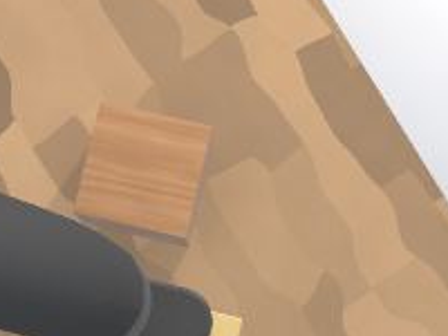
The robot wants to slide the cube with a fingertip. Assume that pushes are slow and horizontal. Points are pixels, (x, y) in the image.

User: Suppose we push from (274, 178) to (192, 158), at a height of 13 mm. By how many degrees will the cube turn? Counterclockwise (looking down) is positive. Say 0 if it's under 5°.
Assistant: 13

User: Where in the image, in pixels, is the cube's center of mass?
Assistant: (145, 176)

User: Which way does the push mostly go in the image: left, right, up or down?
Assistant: left
